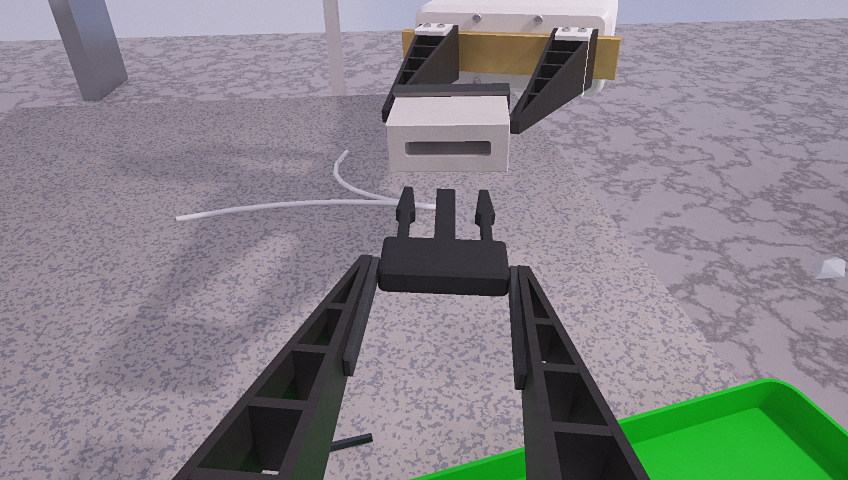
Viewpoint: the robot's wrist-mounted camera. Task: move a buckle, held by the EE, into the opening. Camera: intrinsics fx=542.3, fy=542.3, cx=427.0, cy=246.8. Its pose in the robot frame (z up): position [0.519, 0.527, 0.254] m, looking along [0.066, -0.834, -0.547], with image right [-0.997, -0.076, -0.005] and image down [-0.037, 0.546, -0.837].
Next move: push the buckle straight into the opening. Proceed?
No. Swing the buckle's tail end 2 degrees left and 3 degrees towards the camera, pivoting on its leading end. Twist it 4 degrees counterclockwise, as seen from its tail end. Shift the buckle 1.0 mm left and 3.9 mm towards the camera. Then guide it straight in.

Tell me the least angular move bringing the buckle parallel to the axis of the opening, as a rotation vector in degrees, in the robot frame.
[3, 0, -2]

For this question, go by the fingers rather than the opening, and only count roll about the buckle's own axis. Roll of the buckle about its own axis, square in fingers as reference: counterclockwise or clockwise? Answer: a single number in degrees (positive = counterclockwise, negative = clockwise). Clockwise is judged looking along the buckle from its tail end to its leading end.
0
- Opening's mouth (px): (447, 149)
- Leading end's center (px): (445, 194)
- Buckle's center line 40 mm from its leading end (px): (443, 274)
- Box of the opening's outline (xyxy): [404, 140, 491, 156]
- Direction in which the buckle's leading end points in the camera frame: [0.04, -0.60, 0.80]
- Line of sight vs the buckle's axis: 32 degrees
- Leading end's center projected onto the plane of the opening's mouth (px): (449, 159)
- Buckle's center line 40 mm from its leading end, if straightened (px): (438, 267)
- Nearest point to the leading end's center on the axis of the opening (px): (443, 183)
